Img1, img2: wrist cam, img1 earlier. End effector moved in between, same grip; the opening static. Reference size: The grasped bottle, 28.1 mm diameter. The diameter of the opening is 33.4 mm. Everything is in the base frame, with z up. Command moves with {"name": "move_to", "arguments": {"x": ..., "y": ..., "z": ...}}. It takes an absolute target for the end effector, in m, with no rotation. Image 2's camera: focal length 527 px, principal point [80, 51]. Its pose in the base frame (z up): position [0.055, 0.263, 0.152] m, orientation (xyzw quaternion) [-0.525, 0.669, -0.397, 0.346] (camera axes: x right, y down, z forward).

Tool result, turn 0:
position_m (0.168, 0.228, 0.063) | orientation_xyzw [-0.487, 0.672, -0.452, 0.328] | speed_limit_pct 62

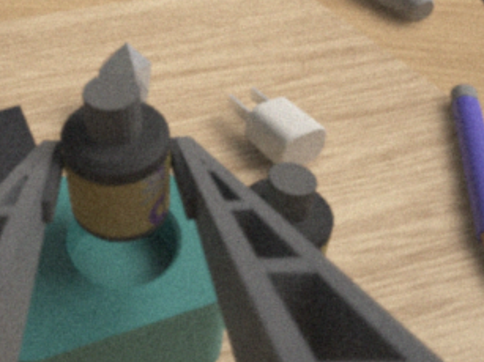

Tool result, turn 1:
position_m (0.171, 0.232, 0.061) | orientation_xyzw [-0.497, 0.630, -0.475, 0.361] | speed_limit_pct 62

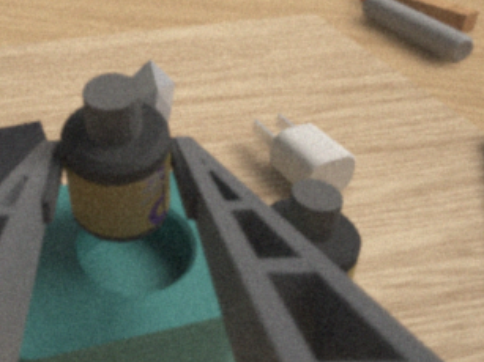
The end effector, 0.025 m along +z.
{"name": "move_to", "arguments": {"x": 0.171, "y": 0.232, "z": 0.086}}
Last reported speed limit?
62%
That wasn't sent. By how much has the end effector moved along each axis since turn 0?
(0.003, 0.004, -0.002)
